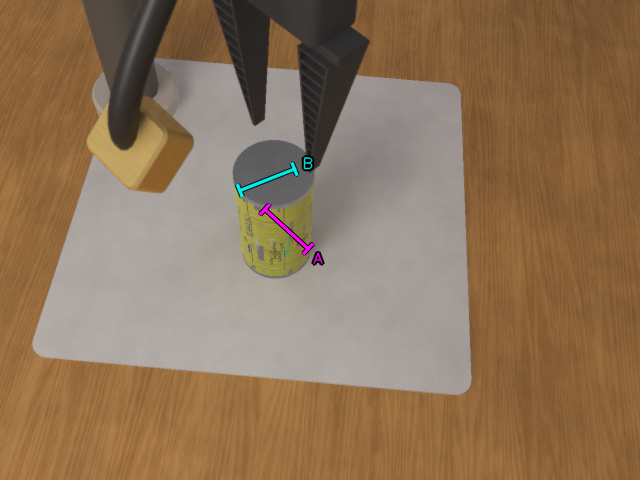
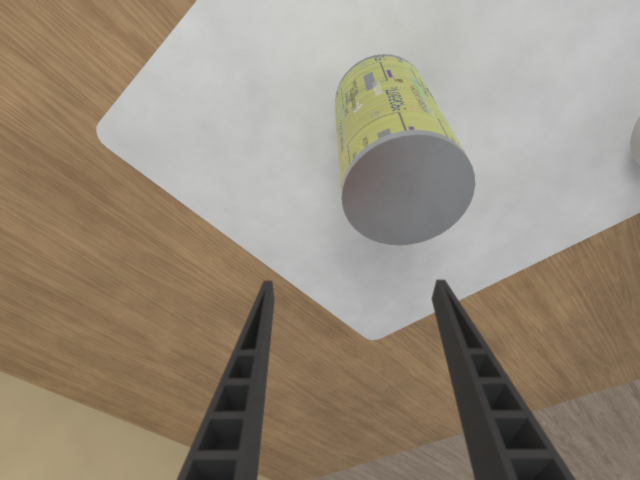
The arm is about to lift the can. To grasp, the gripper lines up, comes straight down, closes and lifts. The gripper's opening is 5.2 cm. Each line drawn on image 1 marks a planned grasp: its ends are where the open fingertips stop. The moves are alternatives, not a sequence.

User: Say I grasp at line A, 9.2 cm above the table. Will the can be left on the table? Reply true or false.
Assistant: true

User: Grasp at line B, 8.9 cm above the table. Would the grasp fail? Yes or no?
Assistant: Yes
